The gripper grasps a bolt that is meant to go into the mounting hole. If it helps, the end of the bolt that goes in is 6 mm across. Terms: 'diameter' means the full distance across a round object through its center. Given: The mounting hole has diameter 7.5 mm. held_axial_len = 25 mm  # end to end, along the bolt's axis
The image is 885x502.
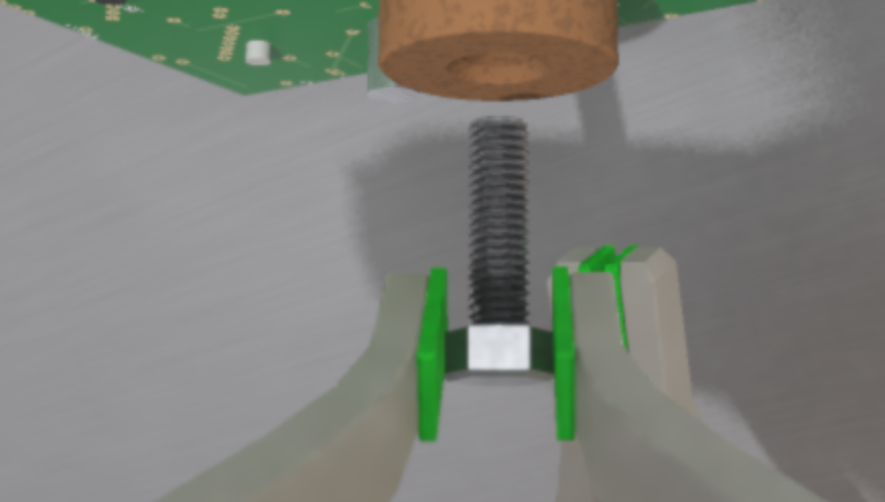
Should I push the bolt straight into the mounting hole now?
Yes. It's lined up and straight, so guide it straight in.
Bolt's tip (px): (498, 123)
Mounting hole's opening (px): (498, 68)
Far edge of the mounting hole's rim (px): (498, 79)
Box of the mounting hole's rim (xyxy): [460, 57, 536, 79]
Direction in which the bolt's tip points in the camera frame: [0.00, -0.96, 0.29]
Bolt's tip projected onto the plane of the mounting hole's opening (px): (498, 68)
